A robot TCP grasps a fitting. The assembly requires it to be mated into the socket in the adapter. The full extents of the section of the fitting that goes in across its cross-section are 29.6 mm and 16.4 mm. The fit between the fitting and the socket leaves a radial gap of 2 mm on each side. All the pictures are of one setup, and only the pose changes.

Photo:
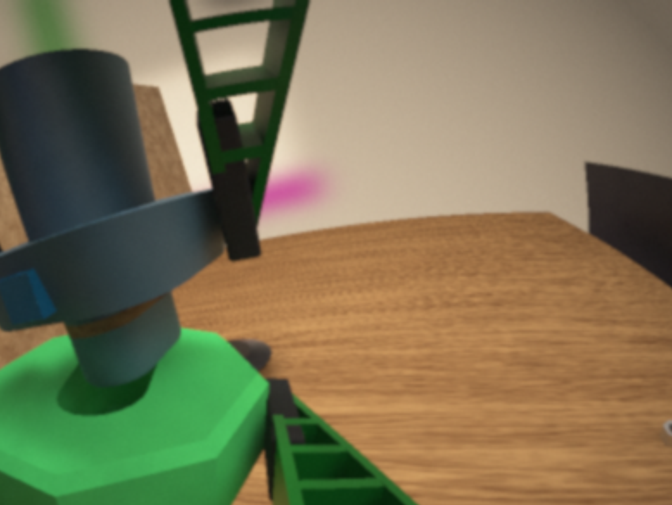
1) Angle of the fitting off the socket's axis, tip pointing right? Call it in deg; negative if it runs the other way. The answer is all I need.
10

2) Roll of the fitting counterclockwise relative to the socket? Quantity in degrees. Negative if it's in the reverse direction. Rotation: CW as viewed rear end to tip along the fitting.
-17

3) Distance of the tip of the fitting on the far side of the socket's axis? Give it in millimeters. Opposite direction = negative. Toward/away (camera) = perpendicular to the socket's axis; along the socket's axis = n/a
0.6

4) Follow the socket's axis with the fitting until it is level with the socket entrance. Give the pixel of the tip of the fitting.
(138, 369)

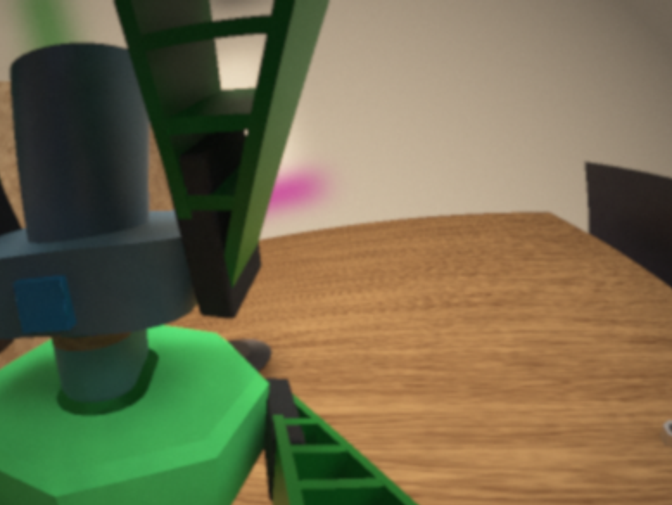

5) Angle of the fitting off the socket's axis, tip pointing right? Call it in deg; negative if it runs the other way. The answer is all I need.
0

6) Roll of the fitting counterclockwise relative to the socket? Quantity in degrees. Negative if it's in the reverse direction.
0

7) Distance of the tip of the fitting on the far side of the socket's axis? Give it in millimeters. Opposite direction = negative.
-0.8

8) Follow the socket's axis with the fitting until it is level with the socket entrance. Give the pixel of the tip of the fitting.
(109, 376)
